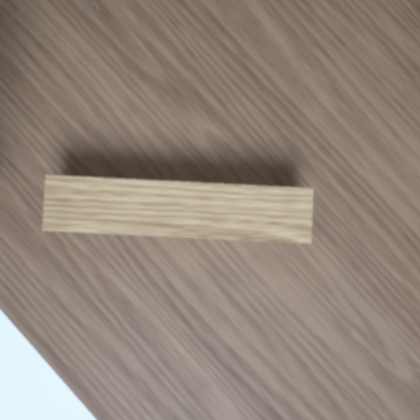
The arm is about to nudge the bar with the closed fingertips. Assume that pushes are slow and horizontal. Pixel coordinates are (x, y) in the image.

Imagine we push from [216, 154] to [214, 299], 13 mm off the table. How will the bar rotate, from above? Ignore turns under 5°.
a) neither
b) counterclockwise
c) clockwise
c
